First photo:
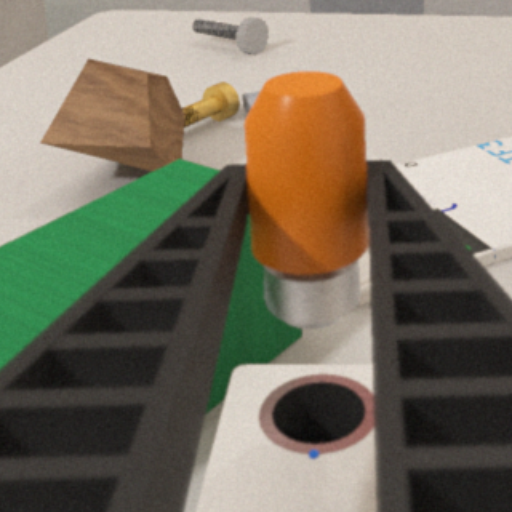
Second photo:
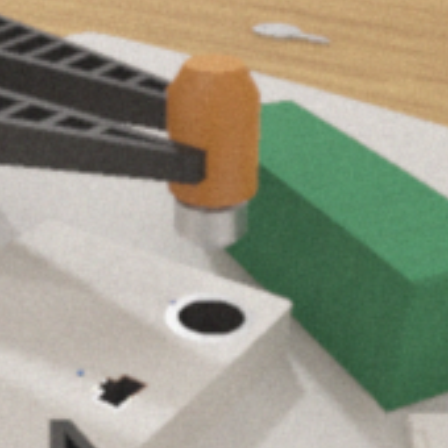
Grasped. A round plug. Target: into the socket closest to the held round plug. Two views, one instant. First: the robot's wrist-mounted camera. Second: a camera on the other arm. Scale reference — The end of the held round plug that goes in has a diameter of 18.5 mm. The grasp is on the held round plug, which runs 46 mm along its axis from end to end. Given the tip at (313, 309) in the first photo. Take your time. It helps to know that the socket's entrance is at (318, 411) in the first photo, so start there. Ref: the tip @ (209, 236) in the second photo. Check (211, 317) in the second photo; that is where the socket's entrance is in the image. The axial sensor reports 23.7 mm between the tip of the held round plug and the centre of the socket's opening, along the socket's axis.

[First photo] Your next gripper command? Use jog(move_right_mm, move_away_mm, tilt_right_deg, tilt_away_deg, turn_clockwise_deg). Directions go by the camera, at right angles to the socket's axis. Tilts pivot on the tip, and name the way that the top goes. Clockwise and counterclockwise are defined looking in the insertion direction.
jog(0.1, 1.5, 0, 0, 0)
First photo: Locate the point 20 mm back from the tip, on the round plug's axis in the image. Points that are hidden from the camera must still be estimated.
(309, 214)
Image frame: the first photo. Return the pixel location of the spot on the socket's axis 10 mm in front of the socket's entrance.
(316, 367)
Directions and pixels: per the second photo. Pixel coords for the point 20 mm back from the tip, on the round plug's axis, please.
(212, 164)
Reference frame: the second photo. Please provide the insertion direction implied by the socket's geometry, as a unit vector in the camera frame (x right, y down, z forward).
[0.05, 0.89, 0.46]
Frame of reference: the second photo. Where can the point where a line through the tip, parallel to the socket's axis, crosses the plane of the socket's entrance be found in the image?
(206, 315)
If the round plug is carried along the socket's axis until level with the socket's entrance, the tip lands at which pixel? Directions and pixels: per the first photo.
(318, 416)
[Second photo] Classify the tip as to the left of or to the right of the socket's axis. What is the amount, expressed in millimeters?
1.3 mm left
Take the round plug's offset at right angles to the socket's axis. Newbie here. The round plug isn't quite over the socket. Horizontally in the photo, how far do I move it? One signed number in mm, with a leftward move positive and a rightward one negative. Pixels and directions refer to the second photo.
-1.3 mm
